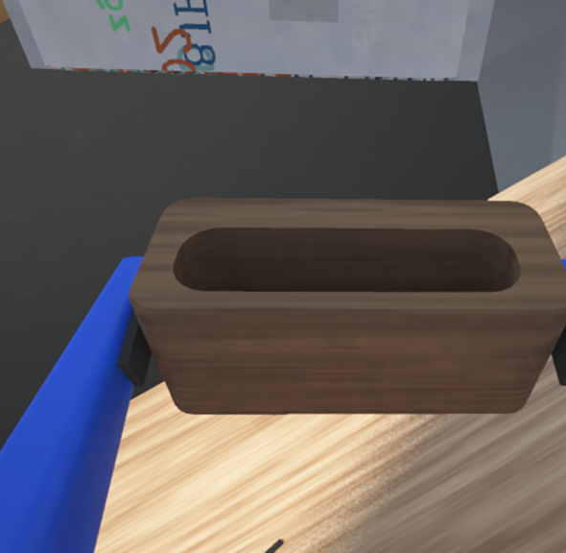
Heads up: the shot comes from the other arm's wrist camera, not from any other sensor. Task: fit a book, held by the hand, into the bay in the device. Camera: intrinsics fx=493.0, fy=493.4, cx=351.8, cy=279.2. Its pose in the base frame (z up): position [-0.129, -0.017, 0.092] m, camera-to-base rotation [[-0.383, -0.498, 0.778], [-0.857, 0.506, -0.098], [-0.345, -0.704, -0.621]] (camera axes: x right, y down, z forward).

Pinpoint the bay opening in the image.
[348, 258]
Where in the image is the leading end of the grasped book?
[259, 55]
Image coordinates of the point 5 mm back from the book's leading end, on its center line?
[255, 20]
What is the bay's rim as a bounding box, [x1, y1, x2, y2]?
[174, 227, 519, 292]
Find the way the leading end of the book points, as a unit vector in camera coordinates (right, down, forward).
[-0.02, 0.71, 0.70]
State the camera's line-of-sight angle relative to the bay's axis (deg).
48
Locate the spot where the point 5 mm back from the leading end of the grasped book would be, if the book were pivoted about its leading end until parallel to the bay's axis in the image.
[255, 20]
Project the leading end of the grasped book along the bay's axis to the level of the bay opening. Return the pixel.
[278, 237]
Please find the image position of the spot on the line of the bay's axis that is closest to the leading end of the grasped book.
[352, 73]
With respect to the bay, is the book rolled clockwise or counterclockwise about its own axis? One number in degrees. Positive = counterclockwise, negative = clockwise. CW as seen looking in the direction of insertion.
-2
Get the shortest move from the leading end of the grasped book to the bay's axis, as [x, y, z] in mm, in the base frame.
[-11.0, -9.8, -5.7]
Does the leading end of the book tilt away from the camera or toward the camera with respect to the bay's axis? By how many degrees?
0 degrees
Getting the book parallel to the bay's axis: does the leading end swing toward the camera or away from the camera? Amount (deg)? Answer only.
0 degrees
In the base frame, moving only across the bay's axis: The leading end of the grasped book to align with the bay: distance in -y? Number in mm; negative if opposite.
9.8
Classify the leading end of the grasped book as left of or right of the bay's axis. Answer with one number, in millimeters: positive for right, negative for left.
-14.0
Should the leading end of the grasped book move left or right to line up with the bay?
right
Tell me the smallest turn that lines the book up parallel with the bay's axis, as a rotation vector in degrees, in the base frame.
[0, 0, 0]
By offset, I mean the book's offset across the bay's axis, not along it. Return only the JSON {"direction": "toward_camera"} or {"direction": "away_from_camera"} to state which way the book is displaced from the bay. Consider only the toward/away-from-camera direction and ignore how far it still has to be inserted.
{"direction": "away_from_camera"}
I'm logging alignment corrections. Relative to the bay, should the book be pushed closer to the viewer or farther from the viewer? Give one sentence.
It should be pushed closer to the viewer.
